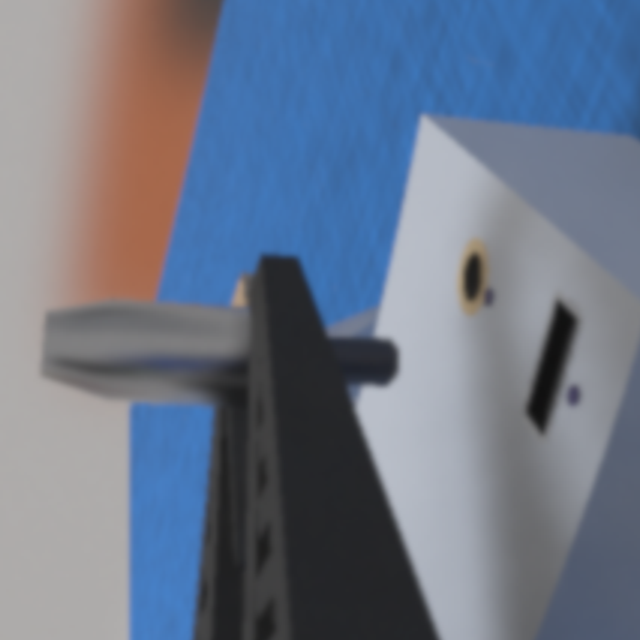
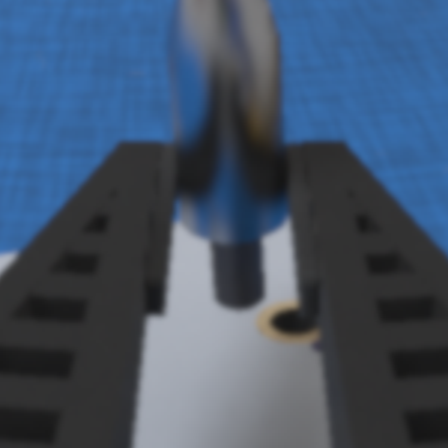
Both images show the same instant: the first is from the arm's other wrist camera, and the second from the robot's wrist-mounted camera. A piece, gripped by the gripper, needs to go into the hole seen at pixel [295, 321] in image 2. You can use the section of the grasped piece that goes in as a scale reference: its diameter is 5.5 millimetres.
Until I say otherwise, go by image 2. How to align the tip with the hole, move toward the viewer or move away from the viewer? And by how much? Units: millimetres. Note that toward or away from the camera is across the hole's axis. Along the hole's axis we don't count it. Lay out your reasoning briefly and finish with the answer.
Image 2: tip at (240, 301), hole at (295, 321)
Image 1: tip at (395, 362), hole at (472, 277)
Let g be the gap along the axis, d the offset away from image 2's camera, and s the offset to the right in image 2
s ≈ -6.0 mm
In image 2 it looks 2.1 mm out along the axis: 0.81 g + 0.59 d + 0.02 s = 2.1
In image 1 it looks 10.0 mm across the axis (down is positive): -0.76 d - 0.65 s = 10.0
Solving: g = 8.6 mm, d = -8.0 mm
So: away, 8.0 mm

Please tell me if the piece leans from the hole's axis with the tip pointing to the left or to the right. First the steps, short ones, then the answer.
Tip at (240, 301)
30 mm back along its center line: (223, 47)
If it were straight, that would be at (241, 47)
The difference has a component of 17.5 px to the left
At about 10.49 px/mm, that's 17.5 / 10.49 = 1.7 mm
Its rear end leans asin(1.7 / 30) = 3° that way, so its tip points to the right
So: right

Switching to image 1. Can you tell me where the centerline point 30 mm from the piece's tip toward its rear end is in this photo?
(119, 349)

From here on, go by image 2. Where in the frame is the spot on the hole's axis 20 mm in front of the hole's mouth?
(298, 176)

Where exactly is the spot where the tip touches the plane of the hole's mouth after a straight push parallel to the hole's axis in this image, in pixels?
(240, 362)

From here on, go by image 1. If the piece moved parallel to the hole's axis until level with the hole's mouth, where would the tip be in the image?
(466, 365)

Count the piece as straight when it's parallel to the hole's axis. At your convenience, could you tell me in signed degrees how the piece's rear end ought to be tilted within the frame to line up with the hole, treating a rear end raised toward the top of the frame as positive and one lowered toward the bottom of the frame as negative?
+2°

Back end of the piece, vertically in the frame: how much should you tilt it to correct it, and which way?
2°, up

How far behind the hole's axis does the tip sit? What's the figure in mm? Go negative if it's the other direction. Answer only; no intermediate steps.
-0.3
